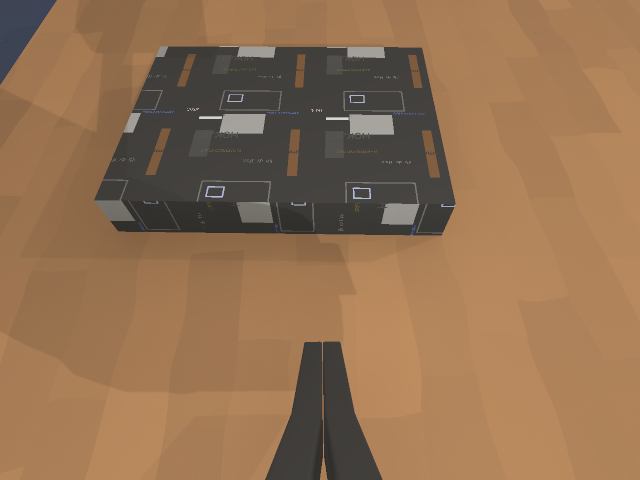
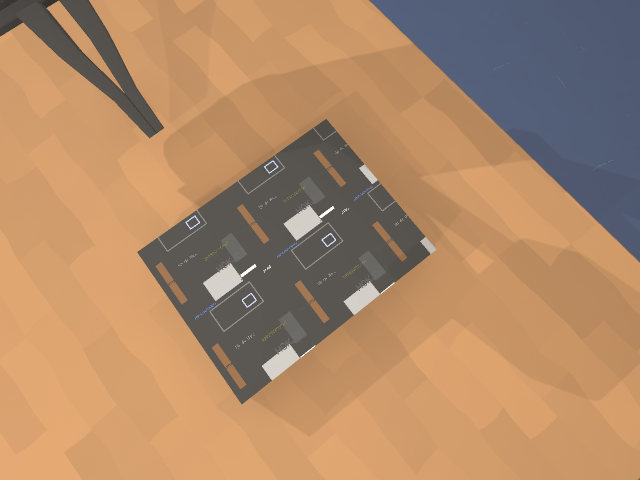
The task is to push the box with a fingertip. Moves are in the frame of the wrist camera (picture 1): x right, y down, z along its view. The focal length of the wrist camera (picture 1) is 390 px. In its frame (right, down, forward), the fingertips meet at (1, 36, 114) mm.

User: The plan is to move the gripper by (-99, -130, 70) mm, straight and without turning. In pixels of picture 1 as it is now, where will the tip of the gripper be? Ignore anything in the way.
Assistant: (112, 42)

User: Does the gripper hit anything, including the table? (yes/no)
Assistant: yes
